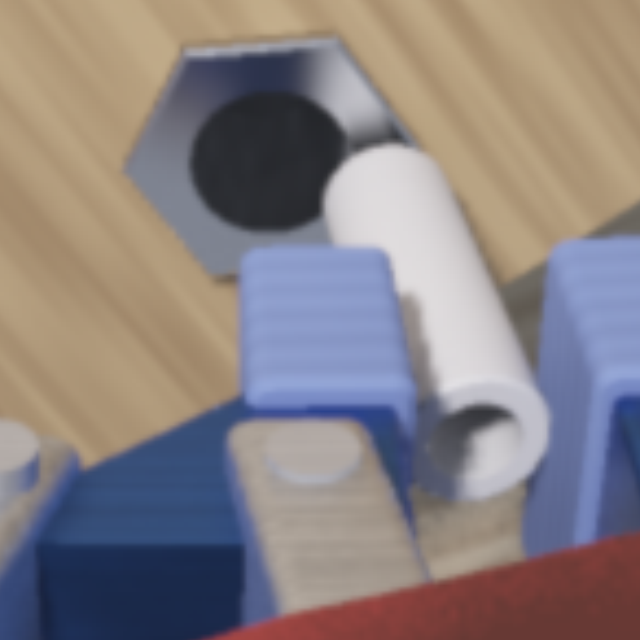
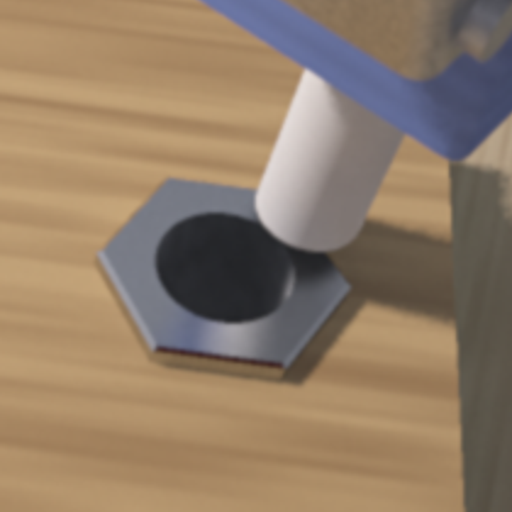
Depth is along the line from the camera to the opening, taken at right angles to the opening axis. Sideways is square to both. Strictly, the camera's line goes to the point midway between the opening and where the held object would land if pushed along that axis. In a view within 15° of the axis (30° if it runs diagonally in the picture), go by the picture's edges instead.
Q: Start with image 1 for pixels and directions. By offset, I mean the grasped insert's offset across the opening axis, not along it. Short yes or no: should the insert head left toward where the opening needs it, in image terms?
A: Yes
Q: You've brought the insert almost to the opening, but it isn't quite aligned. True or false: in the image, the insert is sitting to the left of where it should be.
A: False
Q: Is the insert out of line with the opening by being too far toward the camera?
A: No
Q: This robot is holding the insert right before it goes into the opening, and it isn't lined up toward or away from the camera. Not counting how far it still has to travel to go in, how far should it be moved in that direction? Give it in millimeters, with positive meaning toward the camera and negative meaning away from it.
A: +3 mm
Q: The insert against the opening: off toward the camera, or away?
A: away
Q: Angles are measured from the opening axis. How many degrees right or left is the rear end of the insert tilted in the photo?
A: 4° right.
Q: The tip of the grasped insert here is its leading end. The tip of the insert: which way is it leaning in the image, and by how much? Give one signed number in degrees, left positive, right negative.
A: 4°
